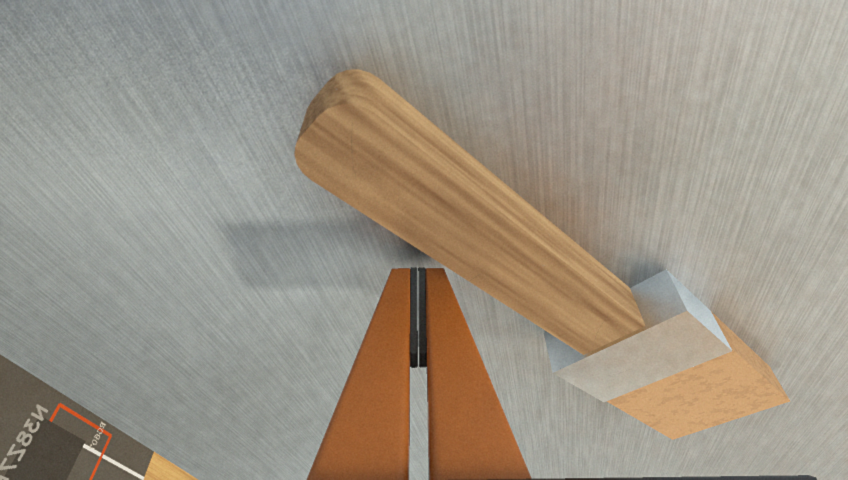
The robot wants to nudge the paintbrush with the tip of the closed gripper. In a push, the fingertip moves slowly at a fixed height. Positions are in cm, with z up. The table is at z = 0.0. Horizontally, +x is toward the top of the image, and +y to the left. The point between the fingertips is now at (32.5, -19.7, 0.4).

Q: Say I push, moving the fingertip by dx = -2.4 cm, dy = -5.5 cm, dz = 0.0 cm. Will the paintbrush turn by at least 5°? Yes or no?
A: No

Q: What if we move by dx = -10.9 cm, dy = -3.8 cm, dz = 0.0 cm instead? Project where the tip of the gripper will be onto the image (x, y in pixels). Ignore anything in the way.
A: (515, 451)
